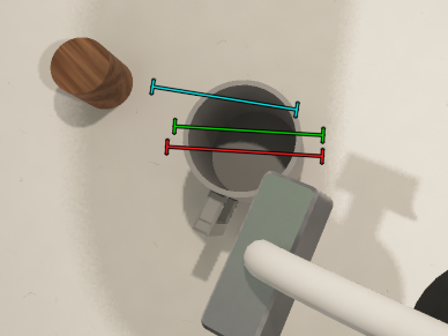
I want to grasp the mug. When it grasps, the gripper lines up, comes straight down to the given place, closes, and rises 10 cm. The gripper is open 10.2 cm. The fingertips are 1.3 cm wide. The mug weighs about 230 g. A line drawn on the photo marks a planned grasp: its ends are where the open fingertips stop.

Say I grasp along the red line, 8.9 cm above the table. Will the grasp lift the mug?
Yes
